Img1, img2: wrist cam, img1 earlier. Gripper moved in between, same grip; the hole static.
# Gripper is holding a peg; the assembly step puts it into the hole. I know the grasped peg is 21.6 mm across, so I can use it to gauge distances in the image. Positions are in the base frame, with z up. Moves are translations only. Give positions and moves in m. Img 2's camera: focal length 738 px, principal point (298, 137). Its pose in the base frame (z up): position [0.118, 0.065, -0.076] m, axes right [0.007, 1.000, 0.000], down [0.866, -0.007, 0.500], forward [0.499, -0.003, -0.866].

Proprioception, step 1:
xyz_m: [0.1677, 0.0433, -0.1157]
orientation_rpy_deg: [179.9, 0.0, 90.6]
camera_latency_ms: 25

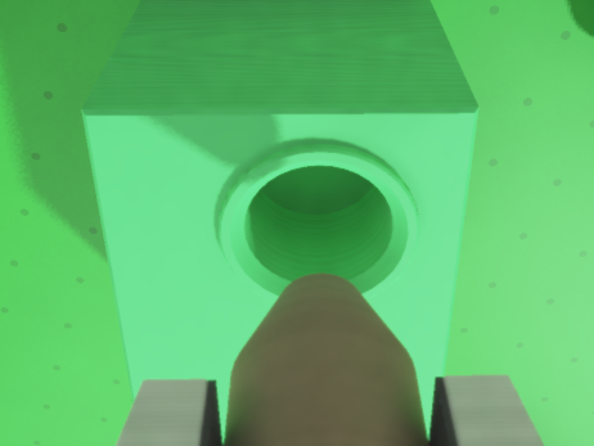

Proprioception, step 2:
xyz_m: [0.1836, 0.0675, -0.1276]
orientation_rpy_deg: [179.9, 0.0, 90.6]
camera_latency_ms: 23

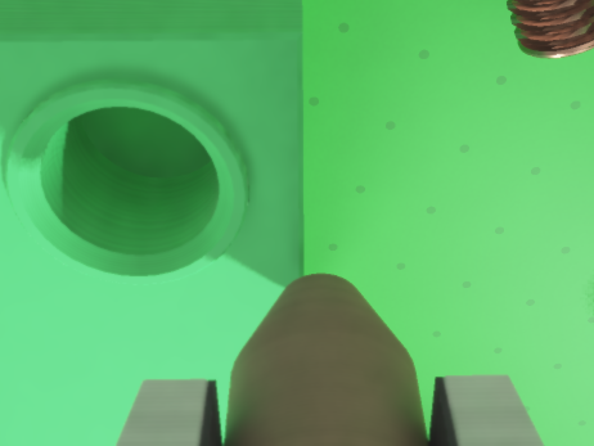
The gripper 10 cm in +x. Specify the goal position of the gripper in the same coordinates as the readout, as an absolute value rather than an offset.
[0.2836, 0.0675, -0.1276]
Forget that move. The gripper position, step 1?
[0.1677, 0.0433, -0.1157]
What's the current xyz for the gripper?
[0.1836, 0.0675, -0.1276]
